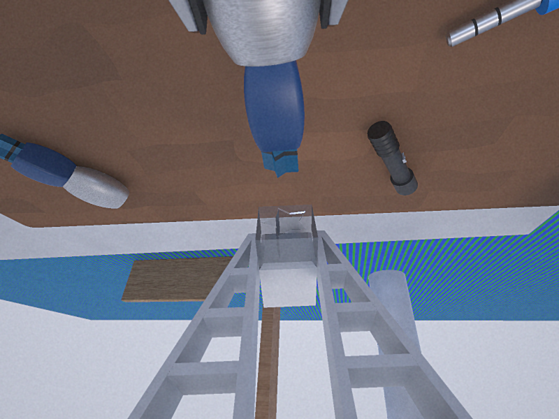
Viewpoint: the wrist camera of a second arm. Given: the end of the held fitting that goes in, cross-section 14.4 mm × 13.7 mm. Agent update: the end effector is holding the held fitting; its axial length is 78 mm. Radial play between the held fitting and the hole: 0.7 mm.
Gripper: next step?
Swing the held fitting's rear end 3 degrees to the right and 10 degrees away from the viewer, pivoting on its tip. Shift the held fitting 16.0 mm toward the viewer. Then push it straight in.
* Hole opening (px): (285,220)
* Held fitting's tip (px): (282,167)
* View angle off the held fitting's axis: 54 degrees
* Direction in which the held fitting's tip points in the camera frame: [0.09, 0.72, 0.69]
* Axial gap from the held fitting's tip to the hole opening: 15.1 mm
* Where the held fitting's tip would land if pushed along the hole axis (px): (284,198)
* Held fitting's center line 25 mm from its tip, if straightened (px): (279,102)
